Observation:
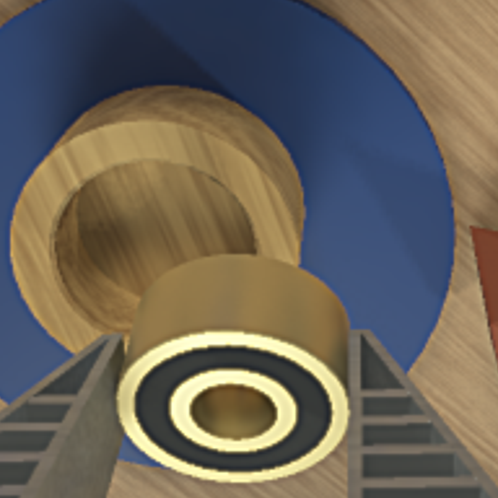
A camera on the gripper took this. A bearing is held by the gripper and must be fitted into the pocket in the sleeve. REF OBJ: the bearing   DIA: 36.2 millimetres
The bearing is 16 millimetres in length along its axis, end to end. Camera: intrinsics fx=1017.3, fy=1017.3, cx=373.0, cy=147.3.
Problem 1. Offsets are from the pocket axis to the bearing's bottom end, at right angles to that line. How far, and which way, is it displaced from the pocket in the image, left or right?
18.5 mm right

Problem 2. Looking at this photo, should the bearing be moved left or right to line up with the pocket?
It should be moved left.

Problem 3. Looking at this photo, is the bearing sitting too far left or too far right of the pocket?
It's sitting too far right.

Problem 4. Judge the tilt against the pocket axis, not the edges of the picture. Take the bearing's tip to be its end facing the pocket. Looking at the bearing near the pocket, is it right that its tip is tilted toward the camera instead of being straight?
Yes

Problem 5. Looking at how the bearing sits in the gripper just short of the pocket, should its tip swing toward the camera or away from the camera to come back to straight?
Its tip should swing 16° away from the camera.

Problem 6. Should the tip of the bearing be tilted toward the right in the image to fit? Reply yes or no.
yes

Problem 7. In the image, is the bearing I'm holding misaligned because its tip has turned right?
No
